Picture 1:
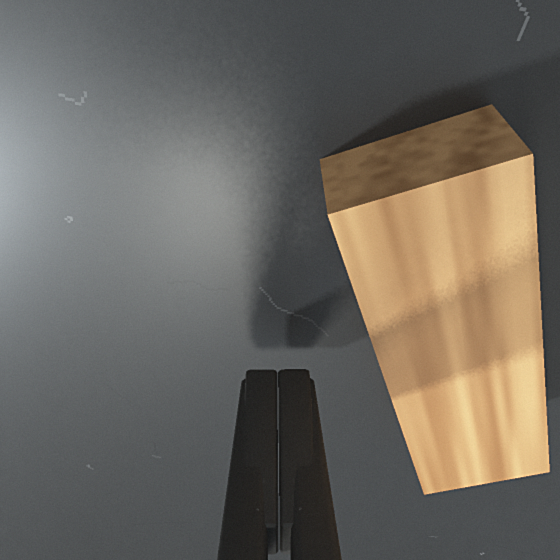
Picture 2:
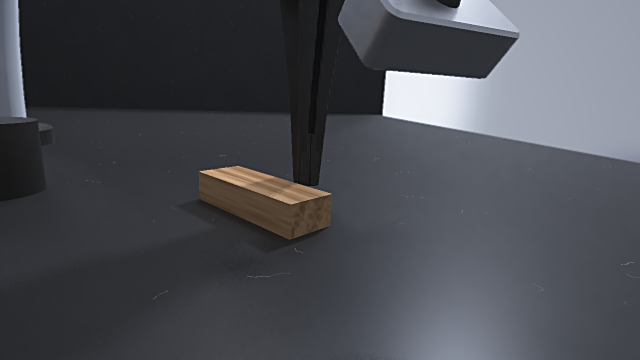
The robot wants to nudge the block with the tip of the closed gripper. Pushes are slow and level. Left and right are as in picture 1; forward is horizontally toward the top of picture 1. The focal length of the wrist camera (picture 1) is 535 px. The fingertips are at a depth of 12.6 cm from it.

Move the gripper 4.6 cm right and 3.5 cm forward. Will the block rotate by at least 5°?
Yes.

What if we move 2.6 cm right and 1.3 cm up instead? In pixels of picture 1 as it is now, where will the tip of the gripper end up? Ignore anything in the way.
(398, 431)
